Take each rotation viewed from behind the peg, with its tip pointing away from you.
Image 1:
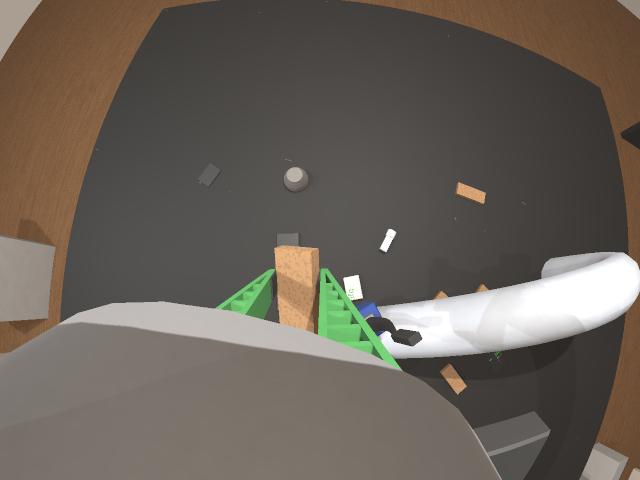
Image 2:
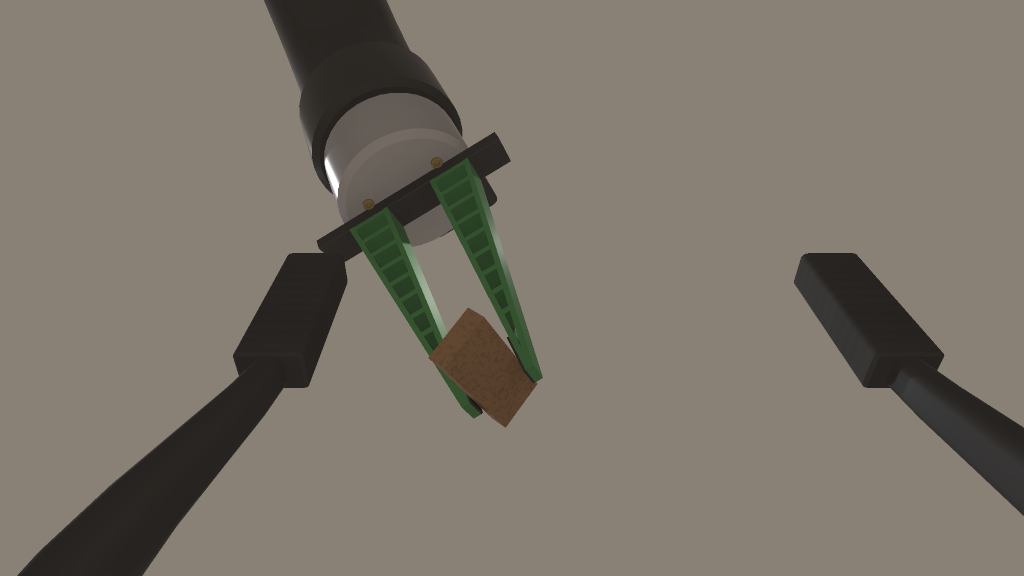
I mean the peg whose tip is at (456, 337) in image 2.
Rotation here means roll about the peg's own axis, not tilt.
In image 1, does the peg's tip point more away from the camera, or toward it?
away
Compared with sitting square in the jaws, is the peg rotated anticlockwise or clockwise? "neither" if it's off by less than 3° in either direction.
clockwise
